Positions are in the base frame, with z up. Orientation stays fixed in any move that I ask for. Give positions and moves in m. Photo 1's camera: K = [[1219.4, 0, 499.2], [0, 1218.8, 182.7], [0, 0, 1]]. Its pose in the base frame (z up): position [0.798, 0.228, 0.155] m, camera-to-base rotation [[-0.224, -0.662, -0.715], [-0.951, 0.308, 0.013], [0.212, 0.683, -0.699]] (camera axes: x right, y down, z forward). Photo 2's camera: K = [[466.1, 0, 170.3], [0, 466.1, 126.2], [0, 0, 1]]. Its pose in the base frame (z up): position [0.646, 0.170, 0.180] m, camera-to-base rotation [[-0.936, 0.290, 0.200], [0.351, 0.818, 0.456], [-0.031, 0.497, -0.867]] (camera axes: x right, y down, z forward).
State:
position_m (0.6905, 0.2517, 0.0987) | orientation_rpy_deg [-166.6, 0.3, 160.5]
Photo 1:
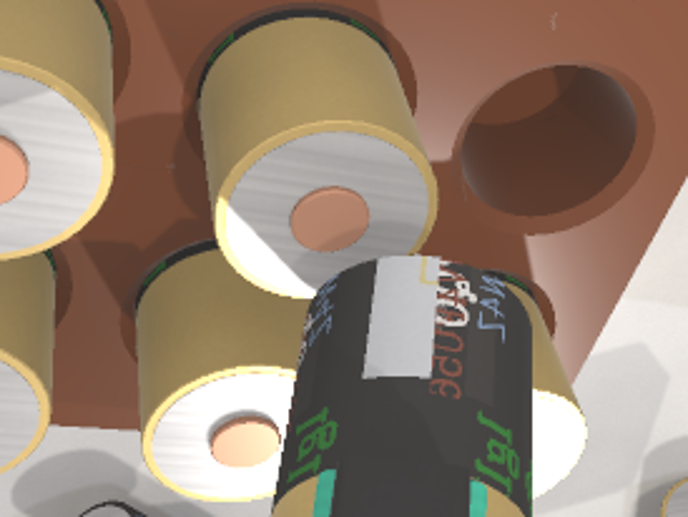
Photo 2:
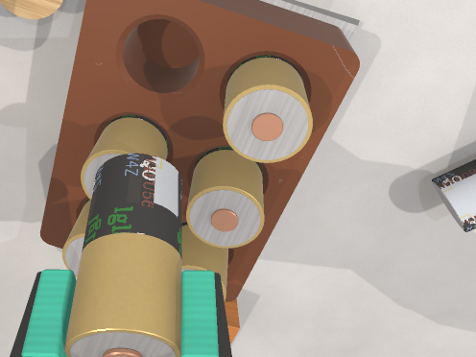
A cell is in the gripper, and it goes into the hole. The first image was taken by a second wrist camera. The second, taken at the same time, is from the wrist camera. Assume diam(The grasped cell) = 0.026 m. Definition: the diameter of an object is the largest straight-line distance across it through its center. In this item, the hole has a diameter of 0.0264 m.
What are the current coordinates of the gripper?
(0.6905, 0.2517, 0.0987)

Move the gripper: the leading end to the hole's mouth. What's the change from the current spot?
(-0.0135, -0.0223, -0.0343)

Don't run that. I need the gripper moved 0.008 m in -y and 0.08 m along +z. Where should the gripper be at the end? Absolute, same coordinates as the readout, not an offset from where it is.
(0.6905, 0.2437, 0.1787)
